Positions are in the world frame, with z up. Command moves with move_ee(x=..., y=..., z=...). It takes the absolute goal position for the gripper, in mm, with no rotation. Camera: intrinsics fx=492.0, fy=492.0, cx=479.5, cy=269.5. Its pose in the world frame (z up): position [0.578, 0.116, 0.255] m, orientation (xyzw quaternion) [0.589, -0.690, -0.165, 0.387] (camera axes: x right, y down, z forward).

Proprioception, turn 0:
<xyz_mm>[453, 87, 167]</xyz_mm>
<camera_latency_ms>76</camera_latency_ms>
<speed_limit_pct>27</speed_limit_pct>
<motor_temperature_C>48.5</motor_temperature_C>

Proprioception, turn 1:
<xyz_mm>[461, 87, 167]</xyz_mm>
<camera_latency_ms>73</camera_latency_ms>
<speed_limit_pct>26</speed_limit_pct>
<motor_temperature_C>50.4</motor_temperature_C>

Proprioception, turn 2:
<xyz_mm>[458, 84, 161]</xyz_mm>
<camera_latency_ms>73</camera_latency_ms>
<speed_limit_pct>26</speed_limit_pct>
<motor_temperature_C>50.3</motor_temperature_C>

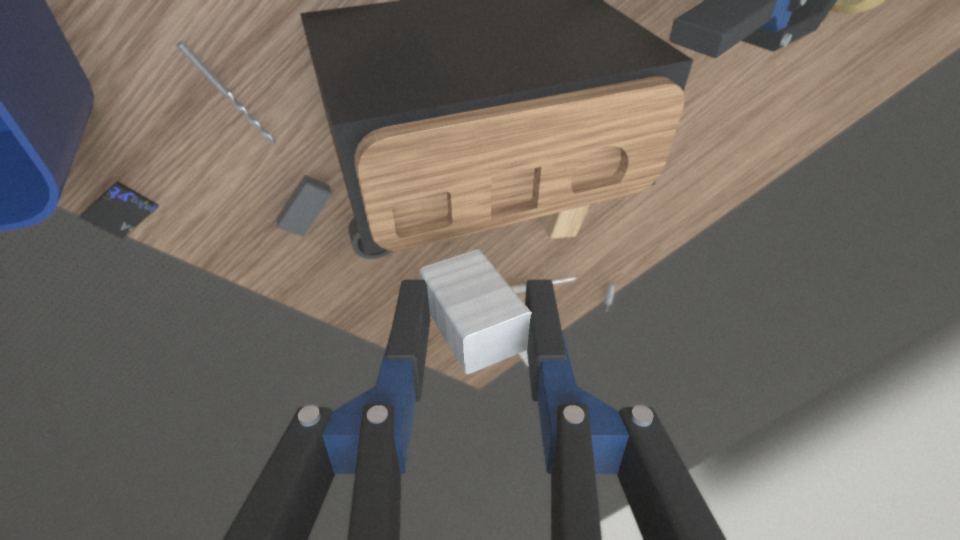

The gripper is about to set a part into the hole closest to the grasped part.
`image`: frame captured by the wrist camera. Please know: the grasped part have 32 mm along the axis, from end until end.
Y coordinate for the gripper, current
84
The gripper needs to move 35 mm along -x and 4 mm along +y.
move_ee(x=423, y=88, z=161)
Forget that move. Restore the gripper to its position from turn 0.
move_ee(x=453, y=87, z=167)
